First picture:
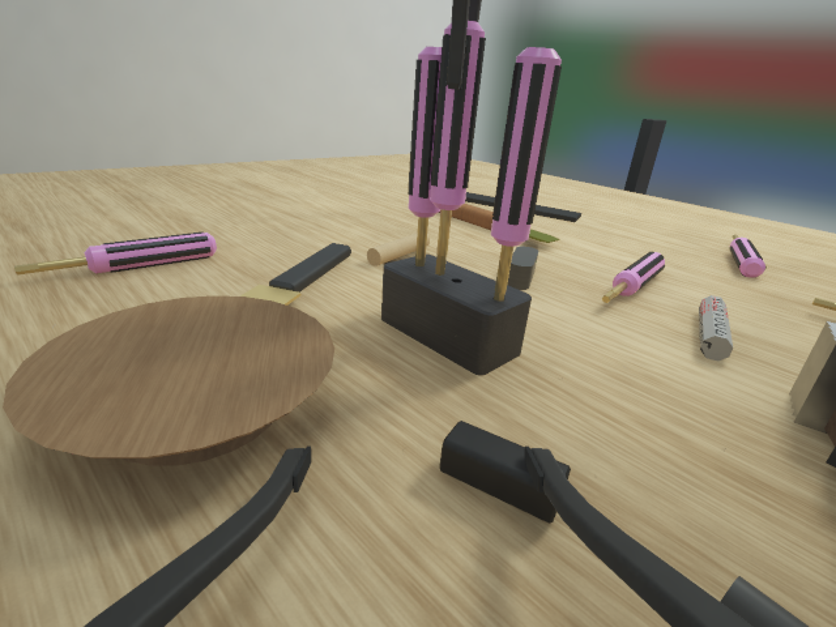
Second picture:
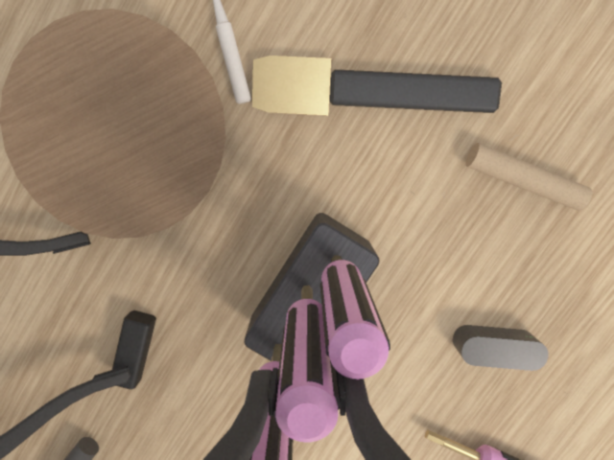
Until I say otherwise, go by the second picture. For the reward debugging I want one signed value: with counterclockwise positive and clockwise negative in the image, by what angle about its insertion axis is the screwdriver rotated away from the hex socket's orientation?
9°
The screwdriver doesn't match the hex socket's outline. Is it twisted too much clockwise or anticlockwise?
anticlockwise
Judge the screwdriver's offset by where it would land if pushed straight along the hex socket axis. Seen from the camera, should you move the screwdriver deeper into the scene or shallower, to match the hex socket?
Deeper
